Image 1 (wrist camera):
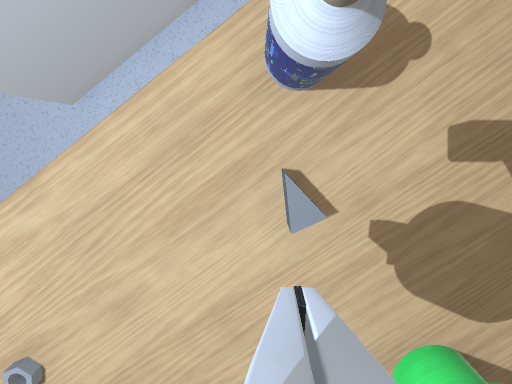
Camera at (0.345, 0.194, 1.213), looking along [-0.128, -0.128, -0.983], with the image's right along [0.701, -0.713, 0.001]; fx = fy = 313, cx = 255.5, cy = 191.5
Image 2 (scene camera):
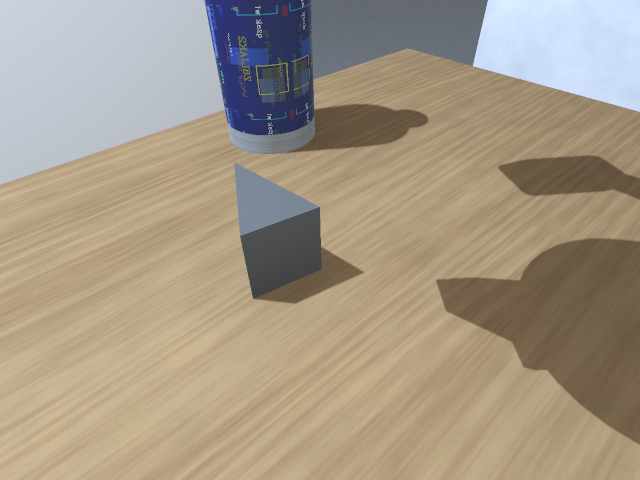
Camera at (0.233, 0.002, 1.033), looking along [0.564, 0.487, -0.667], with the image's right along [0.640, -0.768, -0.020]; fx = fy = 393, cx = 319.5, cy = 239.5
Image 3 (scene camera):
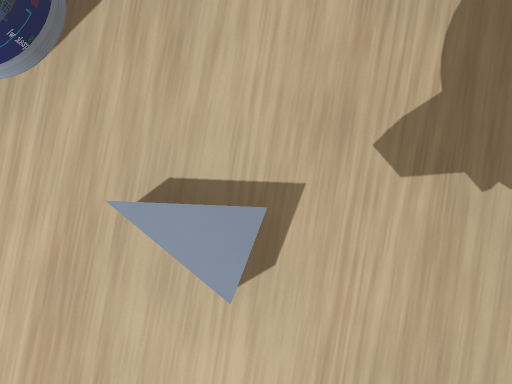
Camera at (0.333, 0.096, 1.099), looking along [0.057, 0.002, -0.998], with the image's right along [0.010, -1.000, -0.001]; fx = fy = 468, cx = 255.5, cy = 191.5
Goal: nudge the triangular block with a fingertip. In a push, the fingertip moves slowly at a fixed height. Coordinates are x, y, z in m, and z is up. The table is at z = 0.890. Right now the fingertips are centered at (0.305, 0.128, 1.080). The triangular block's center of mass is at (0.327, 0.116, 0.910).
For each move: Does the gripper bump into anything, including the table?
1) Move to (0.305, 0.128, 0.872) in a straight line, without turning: Yes
